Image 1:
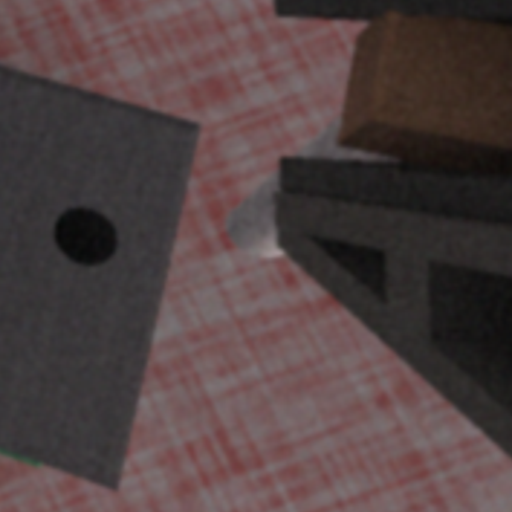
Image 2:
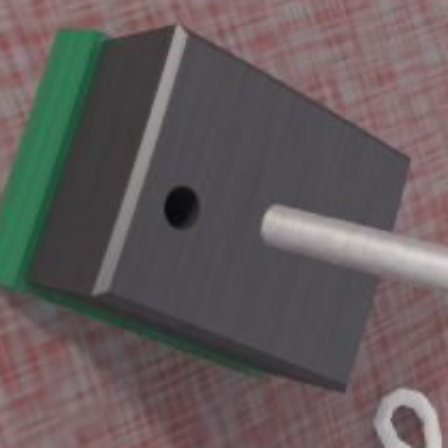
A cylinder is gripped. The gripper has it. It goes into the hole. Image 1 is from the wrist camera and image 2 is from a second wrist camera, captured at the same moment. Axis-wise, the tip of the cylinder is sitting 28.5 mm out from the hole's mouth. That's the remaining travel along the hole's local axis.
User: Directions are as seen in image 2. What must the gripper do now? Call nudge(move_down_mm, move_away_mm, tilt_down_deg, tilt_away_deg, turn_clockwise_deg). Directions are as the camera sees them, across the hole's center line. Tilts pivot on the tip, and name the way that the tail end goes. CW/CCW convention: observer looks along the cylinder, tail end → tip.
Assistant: nudge(-1.7, 4.1, -9, -18, 0)
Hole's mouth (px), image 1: (85, 236)
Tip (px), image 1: (259, 229)
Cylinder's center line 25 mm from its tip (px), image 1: (316, 187)
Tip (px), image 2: (272, 224)
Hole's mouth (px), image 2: (182, 208)
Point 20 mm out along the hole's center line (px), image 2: (258, 211)
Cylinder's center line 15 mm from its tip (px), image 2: (366, 249)
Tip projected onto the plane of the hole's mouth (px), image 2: (161, 217)
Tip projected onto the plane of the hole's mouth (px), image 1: (120, 224)
